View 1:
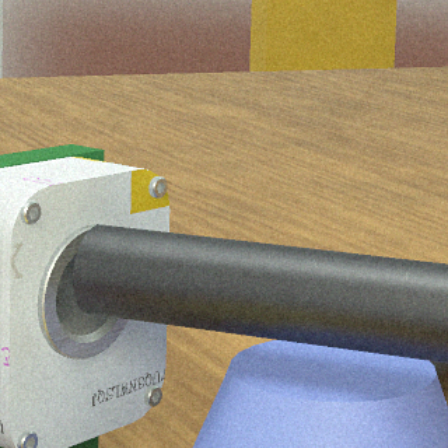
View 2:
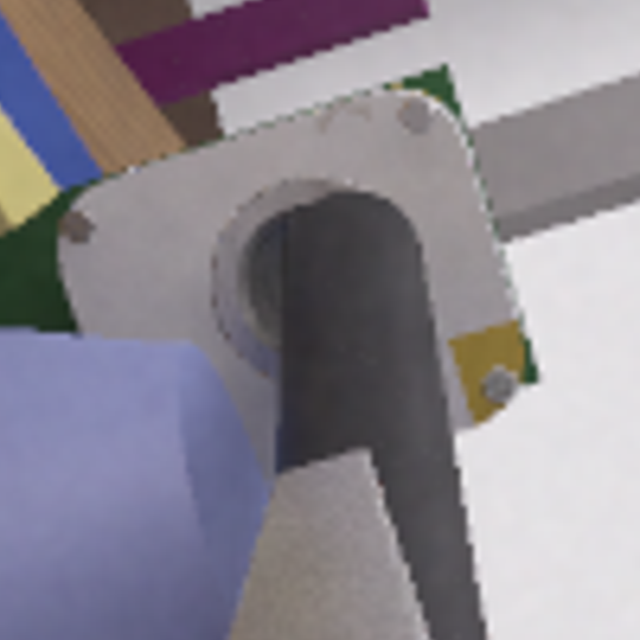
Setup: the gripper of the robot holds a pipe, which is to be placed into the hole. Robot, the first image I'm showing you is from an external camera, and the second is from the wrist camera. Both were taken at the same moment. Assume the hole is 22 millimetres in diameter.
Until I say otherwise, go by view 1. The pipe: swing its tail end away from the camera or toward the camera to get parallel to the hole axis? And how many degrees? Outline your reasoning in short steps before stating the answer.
Tip at x=95, y=269
50 mm back along its center line: x=285, y=292
If it were straight, that would be at x=255, y=308
The difference has a component of 32.7 px away from the camera
At about 2.57 px/mm, that's 32.7 / 2.57 = 12.7 mm
Its tail end leans asin(12.7 / 50) = 15° that way, so its tip points toward the camera
Answer: Toward, 15°

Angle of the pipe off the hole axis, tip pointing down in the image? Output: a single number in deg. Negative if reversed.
6

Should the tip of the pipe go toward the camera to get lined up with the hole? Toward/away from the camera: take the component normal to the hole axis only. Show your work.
Tip at x=95, y=269, hole at x=93, y=292
Gap along the axis ≈ 3.1 mm
Pushed straight in, it lands at x=86, y=266
Its miss has a component of 13.5 px toward the camera
Scale that way ≈ 2.79 px/mm
Offset = 13.5 / 2.79 = 4.8 mm
Answer: No
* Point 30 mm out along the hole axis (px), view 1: x=184, y=316
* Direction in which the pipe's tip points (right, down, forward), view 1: [-0.94, -0.06, 0.33]
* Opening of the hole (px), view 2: x=314, y=284
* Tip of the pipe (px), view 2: x=351, y=257
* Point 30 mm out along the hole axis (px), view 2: x=296, y=311
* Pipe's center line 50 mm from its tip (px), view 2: x=361, y=400
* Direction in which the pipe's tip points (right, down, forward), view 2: [0.00, -0.48, 0.88]
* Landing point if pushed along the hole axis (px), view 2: x=352, y=255
